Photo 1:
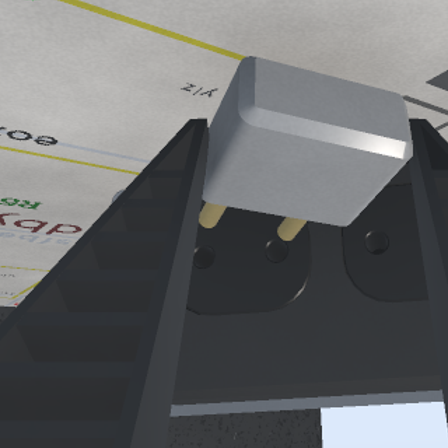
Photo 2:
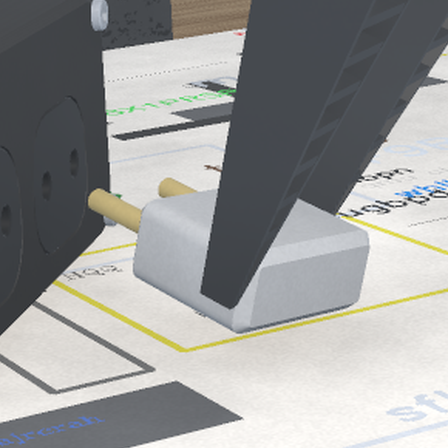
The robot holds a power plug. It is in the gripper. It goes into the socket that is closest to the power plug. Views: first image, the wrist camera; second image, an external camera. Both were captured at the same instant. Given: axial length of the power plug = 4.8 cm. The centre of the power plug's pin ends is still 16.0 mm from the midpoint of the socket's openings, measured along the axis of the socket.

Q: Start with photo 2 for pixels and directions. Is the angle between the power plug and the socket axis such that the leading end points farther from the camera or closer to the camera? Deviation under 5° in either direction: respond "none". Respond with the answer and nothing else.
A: Farther
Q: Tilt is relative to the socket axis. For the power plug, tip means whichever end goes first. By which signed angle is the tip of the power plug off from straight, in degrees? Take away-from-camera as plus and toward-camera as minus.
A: +29°
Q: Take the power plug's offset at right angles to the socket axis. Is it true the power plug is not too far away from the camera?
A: Yes
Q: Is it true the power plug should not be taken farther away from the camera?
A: No
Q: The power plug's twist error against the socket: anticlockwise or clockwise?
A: The twist error is clockwise.
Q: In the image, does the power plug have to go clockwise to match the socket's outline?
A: No.
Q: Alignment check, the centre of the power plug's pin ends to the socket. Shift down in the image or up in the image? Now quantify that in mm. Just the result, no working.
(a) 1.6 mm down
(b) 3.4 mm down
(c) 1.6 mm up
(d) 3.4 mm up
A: d
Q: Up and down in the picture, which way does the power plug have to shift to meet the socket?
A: Up
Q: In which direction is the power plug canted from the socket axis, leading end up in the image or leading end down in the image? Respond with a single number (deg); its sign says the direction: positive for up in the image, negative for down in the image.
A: 20
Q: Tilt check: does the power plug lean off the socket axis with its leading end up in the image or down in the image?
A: Up
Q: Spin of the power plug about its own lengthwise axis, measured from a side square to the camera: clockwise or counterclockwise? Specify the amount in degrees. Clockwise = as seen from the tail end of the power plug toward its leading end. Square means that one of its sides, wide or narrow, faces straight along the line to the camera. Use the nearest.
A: 26° counterclockwise
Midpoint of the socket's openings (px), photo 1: [239, 253]
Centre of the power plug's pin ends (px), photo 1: [247, 227]
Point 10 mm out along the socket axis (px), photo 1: [229, 244]
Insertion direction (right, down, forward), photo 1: [0.15, 0.43, 0.89]
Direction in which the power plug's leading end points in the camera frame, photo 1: [-0.39, 0.60, 0.70]
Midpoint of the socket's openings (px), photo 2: [60, 174]
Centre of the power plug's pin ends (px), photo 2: [130, 192]
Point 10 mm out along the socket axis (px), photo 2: [108, 175]
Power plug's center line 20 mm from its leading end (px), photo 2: [200, 228]
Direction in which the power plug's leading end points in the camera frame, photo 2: [-0.62, -0.32, 0.72]
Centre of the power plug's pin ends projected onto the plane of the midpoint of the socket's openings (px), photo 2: [53, 191]
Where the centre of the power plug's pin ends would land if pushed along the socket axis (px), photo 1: [261, 243]
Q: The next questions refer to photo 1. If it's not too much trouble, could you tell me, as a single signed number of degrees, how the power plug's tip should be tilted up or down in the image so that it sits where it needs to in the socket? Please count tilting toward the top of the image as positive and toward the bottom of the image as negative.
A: +13°
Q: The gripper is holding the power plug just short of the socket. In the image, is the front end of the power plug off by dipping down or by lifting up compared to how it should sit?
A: down
